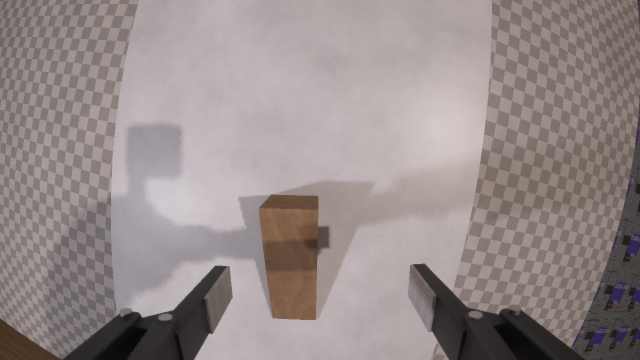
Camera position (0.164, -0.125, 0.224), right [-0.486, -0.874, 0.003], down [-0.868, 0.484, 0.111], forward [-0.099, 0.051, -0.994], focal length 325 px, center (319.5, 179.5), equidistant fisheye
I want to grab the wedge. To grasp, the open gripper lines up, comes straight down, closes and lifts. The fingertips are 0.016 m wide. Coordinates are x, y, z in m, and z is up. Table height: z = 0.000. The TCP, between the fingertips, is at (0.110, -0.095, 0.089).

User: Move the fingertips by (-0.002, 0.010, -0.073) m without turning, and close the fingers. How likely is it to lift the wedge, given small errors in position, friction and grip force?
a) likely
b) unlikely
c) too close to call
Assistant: a
